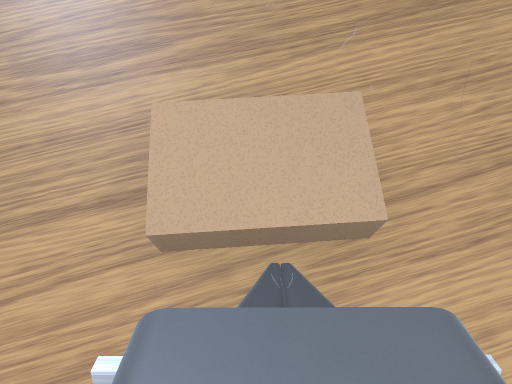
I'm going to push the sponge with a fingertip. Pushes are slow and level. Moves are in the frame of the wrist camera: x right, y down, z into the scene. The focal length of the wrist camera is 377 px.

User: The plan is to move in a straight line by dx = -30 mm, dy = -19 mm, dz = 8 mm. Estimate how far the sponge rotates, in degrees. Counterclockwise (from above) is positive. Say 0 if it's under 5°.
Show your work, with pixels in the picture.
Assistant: The push goes from [280, 267] to [207, 218].
In the picture, it goes mostly left.
The center of mass is at [261, 171].
The push's line passes below the center of mass.
Pushing left, below the center of mass, turns it clockwise.
Answer: -11

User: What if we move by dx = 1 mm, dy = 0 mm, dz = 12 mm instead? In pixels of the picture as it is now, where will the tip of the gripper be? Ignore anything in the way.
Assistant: [280, 262]

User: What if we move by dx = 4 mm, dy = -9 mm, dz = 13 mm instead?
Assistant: [287, 242]

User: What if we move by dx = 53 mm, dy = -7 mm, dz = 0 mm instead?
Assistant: [410, 250]

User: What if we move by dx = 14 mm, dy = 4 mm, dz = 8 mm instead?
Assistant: [313, 273]

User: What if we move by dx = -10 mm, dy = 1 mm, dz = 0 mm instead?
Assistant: [255, 270]
